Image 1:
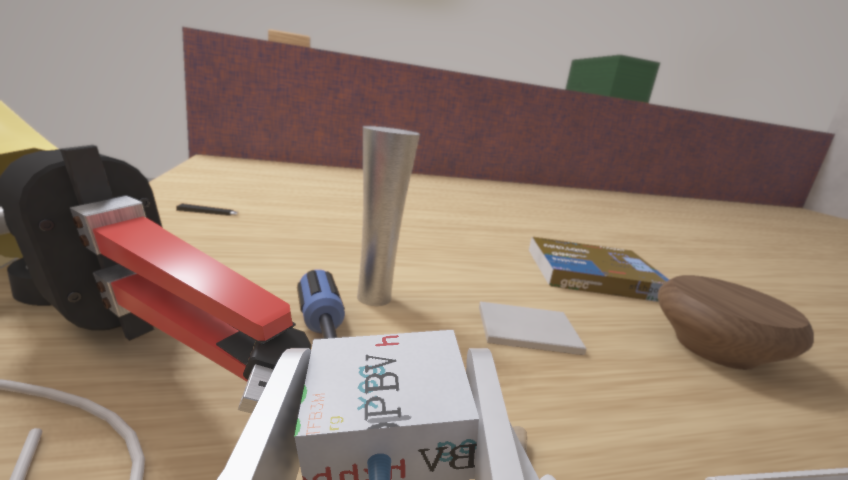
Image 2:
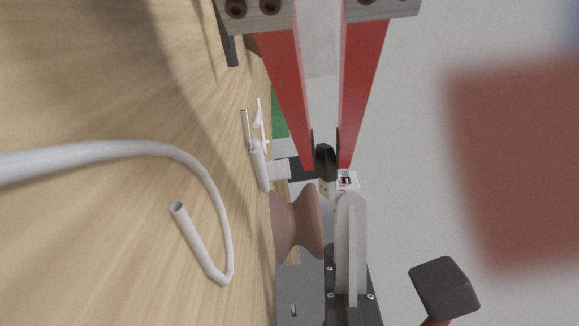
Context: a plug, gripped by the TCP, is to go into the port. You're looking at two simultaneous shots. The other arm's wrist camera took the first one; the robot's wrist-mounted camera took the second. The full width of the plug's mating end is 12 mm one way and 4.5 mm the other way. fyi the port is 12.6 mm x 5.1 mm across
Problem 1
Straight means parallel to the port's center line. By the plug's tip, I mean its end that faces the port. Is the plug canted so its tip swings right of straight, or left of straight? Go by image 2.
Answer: Right

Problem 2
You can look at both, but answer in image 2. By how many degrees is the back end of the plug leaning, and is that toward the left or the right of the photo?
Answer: 2°, toward the left.

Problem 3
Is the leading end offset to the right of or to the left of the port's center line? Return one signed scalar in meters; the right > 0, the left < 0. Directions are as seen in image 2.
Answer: -0.0119

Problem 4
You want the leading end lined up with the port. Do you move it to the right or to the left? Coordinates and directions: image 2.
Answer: Right

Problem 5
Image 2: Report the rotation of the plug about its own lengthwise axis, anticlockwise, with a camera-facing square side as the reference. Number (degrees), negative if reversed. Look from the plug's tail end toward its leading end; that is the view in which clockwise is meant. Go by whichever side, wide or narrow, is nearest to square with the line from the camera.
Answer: 28

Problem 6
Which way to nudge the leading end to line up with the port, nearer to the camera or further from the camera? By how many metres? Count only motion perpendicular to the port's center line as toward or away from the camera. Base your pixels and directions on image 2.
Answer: Further, 0.0283 m

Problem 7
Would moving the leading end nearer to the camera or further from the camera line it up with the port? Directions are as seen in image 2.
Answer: Further

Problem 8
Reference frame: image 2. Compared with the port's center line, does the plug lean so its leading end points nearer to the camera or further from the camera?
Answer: Further

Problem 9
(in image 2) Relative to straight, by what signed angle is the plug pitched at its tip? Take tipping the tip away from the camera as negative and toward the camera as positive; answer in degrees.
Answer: -2°

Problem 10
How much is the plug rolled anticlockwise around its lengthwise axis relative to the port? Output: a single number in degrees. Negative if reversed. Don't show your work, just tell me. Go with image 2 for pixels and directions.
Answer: 28

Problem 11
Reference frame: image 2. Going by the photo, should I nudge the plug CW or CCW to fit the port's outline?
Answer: Nudge it 28° CW.

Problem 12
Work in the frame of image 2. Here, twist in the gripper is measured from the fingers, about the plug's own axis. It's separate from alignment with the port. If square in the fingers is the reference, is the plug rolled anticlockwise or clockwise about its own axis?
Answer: Anticlockwise
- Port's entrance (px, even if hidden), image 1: (377, 362)
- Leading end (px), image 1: (265, 410)
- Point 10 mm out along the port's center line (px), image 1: (376, 335)
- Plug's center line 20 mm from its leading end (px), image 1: (279, 357)
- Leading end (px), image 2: (327, 195)
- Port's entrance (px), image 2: (345, 180)
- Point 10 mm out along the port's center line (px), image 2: (346, 166)
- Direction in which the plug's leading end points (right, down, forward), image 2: [0.09, 0.94, 0.34]
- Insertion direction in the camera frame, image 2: [0.05, 0.95, 0.32]
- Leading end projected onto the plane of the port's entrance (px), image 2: (327, 197)
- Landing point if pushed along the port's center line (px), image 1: (263, 414)

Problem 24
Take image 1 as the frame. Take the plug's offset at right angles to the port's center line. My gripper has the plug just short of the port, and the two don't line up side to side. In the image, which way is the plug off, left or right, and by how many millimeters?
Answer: Left, 24.2 mm
